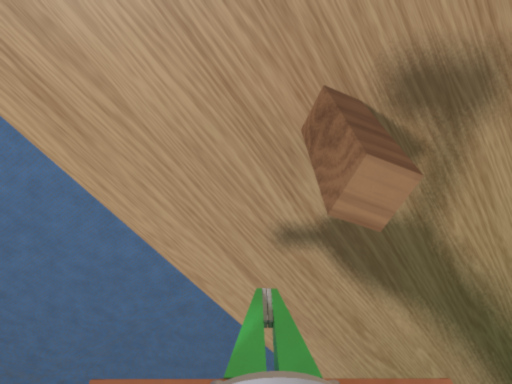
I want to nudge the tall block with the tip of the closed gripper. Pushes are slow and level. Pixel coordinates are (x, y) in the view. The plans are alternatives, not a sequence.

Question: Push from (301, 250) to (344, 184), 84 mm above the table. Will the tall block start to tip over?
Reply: Yes.

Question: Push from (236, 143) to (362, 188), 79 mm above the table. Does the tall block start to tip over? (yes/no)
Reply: yes

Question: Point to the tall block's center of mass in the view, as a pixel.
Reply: (347, 147)
